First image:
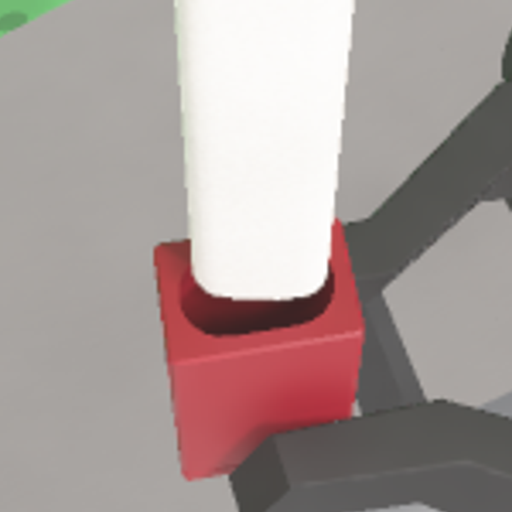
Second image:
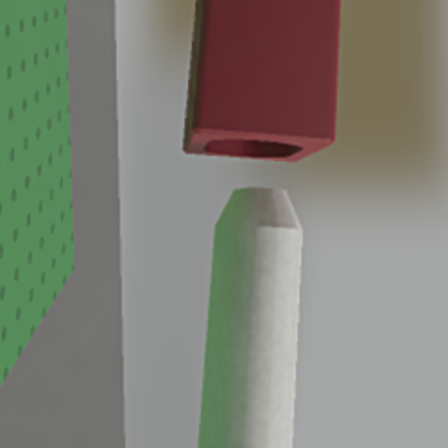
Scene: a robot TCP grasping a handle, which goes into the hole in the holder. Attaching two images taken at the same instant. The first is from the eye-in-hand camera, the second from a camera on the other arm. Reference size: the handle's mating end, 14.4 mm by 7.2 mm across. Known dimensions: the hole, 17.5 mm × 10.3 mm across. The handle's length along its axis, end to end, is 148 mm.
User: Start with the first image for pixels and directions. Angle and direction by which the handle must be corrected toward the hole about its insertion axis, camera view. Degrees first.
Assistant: 10° counterclockwise
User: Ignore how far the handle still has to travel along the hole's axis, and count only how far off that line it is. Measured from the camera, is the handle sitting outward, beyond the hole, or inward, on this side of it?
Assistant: Inward
